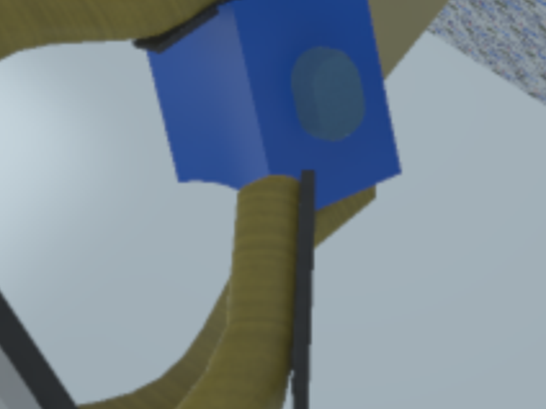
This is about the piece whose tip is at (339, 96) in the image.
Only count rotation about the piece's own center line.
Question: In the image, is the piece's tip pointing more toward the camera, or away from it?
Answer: toward
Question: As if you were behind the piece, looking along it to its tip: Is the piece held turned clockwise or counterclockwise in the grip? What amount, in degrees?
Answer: counterclockwise, 16 deg
